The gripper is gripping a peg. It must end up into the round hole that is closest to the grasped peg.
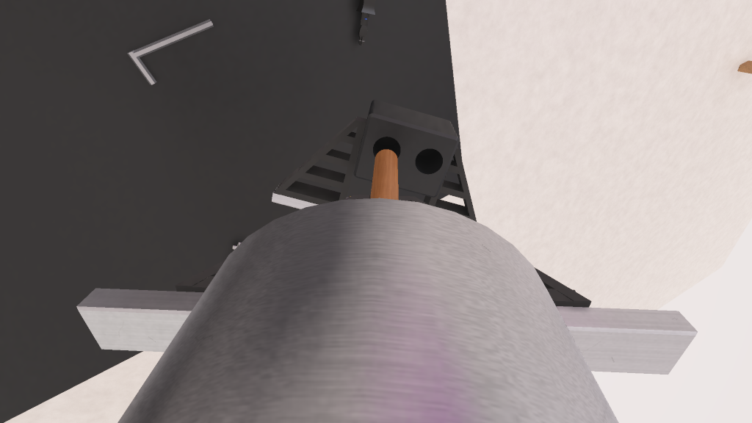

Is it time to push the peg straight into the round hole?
Yes. It's lined up and straight, so slide it straight in.
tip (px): (386, 159)
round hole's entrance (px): (386, 150)
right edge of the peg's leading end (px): (397, 160)
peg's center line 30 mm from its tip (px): (384, 193)
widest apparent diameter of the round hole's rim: 28 px
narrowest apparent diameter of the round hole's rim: 26 px
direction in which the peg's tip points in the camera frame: [0.04, -0.51, 0.86]
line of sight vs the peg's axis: 22°
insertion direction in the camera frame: [0.04, -0.51, 0.86]
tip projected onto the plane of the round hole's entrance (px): (386, 150)
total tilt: 0°
